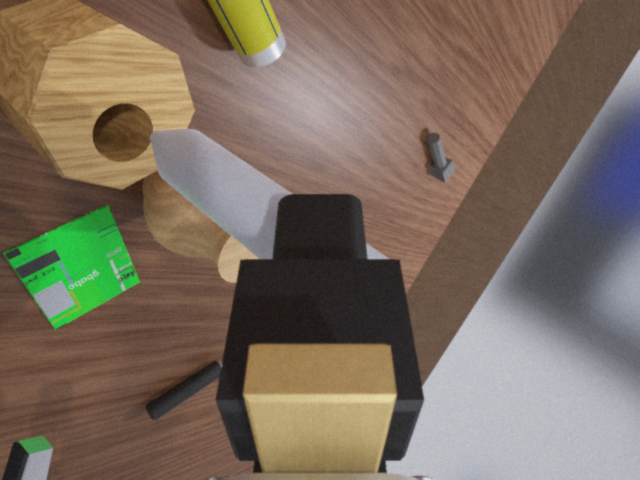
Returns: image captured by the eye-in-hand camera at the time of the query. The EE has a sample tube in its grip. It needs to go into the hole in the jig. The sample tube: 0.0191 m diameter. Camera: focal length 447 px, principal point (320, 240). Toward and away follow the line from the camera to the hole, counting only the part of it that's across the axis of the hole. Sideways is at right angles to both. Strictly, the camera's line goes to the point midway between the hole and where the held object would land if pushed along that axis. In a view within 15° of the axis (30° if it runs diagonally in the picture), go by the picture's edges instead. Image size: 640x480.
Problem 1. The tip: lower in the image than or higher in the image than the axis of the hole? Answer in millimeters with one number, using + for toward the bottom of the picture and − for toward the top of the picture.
-5.9

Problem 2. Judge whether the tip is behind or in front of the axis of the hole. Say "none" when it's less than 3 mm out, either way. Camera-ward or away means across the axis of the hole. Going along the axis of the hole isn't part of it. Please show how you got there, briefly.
Tip at (156, 136), hole at (124, 133)
Gap along the axis ≈ 11.8 mm
Pushed straight in, it lands at (139, 124)
Its miss has a component of 6.0 px away from the viewer
Scale that way ≈ 2.67 px/mm
Offset = 6.0 / 2.67 = 2.2 mm
Answer: none

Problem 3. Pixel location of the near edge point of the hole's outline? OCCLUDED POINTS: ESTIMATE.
(99, 115)

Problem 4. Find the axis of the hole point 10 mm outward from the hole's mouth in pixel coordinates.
(138, 144)

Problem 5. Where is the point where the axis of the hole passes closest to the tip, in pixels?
(140, 146)
